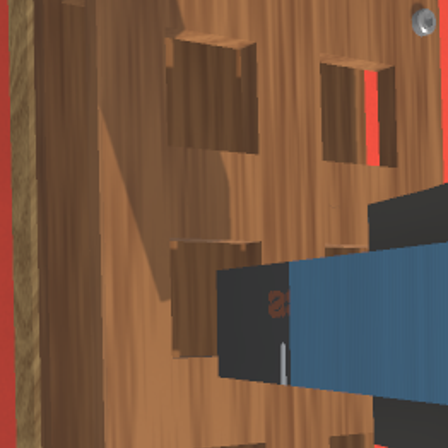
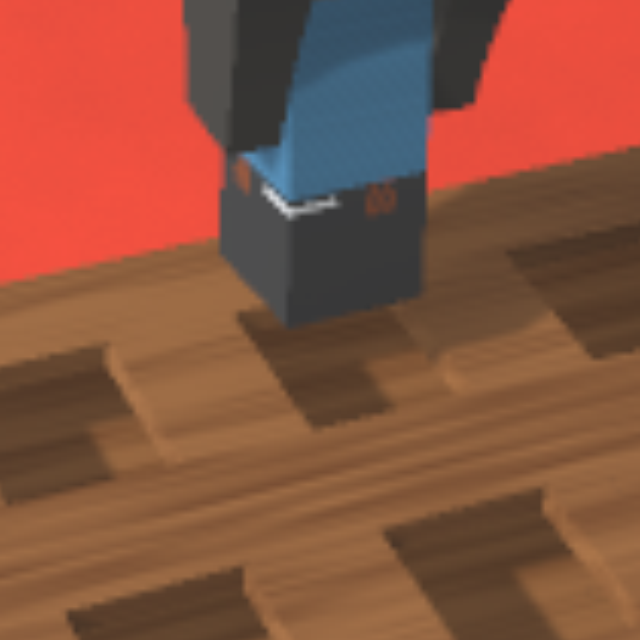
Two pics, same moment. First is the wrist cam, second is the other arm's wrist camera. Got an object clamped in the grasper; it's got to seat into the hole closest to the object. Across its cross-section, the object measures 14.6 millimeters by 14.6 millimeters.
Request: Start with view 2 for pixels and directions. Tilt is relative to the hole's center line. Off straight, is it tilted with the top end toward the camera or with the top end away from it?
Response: Top away

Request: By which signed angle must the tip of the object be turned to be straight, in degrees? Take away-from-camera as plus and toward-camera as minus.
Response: +8.1°

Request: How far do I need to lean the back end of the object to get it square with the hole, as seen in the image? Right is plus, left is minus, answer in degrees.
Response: 6.1°

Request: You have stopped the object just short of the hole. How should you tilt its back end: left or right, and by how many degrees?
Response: Right, 6.1°

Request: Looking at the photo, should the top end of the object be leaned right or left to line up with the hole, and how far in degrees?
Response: Right, 6.1°

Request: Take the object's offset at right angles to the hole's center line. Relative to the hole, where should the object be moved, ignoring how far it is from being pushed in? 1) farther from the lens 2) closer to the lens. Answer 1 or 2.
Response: 1

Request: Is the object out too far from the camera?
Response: No

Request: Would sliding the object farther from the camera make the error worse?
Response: No

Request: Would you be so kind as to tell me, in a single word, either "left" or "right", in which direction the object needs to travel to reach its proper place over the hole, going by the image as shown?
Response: right

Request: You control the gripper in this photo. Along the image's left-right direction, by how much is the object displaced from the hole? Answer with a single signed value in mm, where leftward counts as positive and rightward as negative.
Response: +4 mm
